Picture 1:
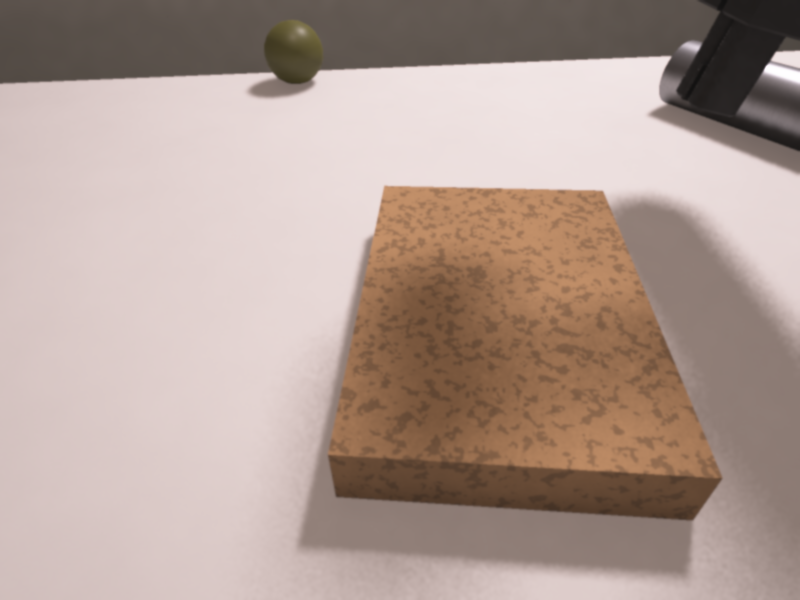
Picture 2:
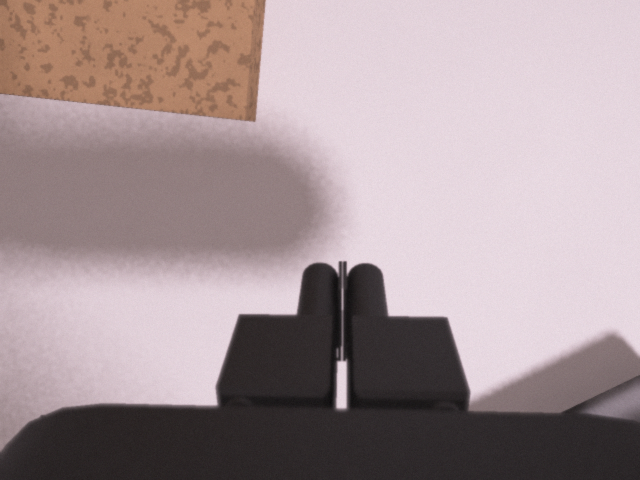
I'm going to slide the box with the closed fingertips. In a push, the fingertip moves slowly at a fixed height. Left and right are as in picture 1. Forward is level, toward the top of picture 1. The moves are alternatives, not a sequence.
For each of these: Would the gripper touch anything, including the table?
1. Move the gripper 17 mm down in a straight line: No
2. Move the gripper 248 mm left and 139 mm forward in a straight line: No
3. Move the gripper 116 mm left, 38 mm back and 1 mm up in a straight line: No
